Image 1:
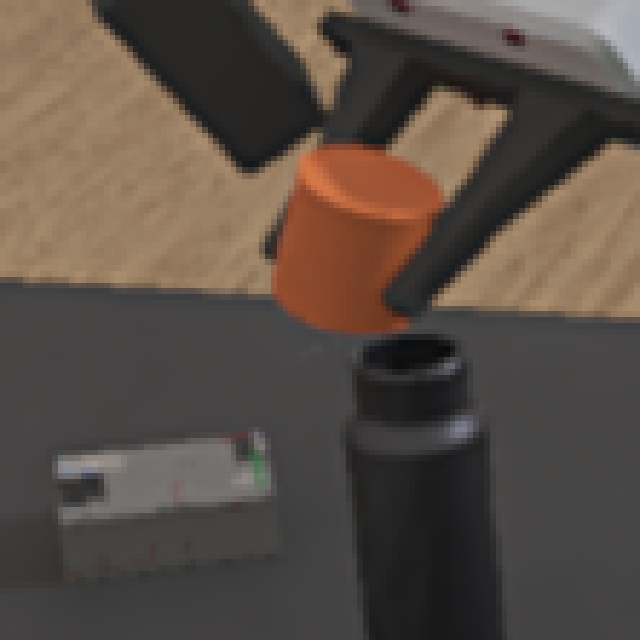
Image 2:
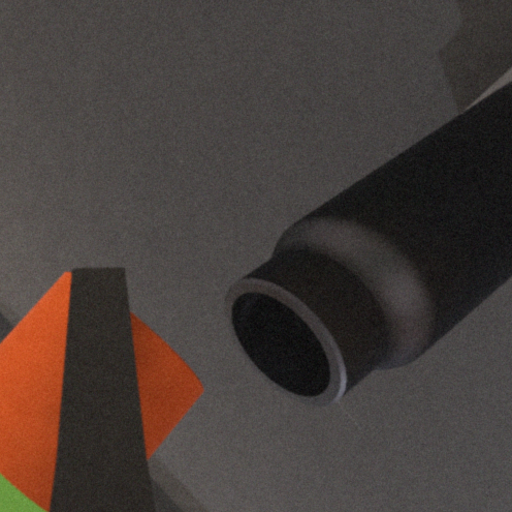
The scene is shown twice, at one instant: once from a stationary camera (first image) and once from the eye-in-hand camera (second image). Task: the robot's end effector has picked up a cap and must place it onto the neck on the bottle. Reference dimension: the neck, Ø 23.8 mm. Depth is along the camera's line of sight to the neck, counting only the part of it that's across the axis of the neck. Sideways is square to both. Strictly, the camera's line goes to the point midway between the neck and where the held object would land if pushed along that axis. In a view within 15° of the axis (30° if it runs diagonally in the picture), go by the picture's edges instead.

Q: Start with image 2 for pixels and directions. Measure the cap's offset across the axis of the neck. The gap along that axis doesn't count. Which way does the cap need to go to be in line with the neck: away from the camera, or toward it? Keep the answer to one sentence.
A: It needs to go toward the camera.
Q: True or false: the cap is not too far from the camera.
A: False
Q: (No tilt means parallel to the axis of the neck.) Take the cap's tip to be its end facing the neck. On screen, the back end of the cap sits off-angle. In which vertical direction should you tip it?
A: Up
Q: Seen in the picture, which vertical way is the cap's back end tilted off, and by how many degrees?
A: Down, 15°
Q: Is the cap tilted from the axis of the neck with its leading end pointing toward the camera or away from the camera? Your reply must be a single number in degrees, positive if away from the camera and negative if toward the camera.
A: -12
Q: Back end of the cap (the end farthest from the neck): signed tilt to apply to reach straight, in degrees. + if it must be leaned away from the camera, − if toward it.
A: -12°
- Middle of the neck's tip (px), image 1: (408, 353)
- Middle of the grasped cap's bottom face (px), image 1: (341, 298)
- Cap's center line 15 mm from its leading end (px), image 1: (358, 232)
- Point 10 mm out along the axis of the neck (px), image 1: (403, 308)
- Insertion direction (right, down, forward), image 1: [0.08, 0.92, 0.39]
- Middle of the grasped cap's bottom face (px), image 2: (132, 331)
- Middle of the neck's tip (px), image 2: (276, 345)
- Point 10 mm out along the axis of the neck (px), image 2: (230, 379)
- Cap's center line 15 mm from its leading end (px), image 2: (71, 403)
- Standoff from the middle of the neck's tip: 17.3 mm
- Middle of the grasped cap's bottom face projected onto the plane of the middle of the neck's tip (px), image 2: (212, 279)
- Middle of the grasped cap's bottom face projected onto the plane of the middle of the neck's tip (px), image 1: (349, 378)
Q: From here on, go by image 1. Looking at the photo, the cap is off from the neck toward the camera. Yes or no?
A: Yes
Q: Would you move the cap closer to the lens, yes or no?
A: No
